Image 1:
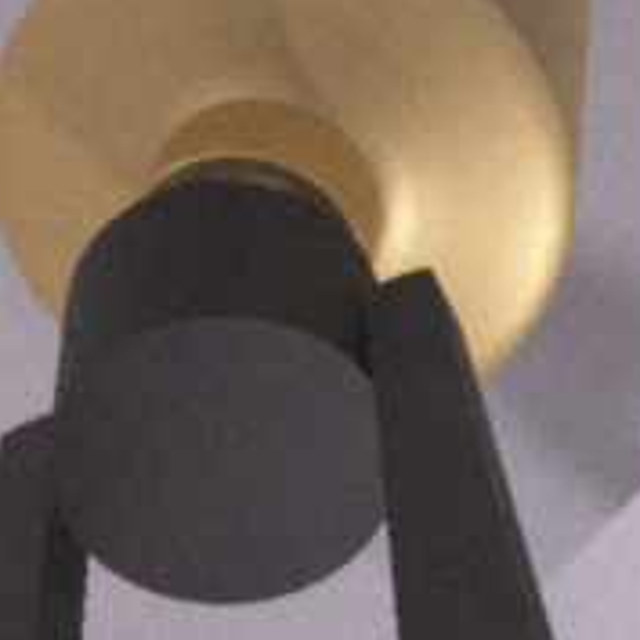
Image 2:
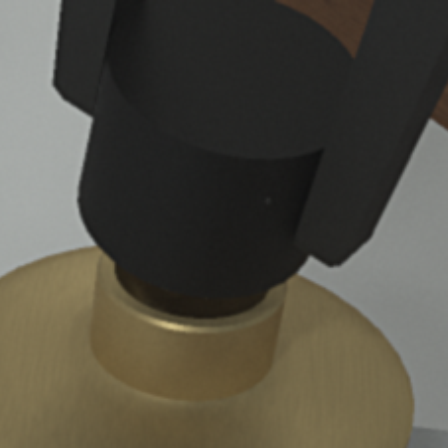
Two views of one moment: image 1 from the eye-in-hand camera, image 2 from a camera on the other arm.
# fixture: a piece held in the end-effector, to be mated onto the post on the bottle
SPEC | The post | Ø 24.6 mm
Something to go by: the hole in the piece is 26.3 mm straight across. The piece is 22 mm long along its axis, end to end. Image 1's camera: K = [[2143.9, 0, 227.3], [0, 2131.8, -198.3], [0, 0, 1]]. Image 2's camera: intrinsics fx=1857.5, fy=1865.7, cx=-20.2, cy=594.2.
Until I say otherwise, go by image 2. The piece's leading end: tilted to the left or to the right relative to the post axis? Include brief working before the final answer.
Leading end at (196,212)
20 mm back along its center line: (232,83)
If it were straight, that would be at (218,65)
The difference has a component of 16.7 px to the right
At about 8.55 px/mm, that's 16.7 / 8.55 = 2.0 mm
Its tail end leans asin(2.0 / 20) = 6° that way, so its leading end points to the left
Answer: Left
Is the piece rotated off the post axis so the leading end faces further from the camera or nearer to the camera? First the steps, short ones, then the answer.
If it were straight, the piece would be seen about 59° from end-on
It's seen about 50° from end-on
Its tail end leans 59 - 50 = 9° nearer to the camera, so its leading end points further from the camera
Answer: Further
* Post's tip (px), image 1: (244,261)
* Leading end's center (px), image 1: (224,316)
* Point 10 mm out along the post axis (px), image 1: (224,318)
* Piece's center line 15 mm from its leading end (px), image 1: (223,414)
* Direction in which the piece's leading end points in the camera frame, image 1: [0.00, -0.36, 0.93]
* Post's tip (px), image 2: (192,273)
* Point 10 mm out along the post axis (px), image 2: (202,205)
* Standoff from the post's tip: 8.9 mm
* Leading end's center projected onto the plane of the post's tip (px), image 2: (187,273)
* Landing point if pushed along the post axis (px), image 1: (241,266)
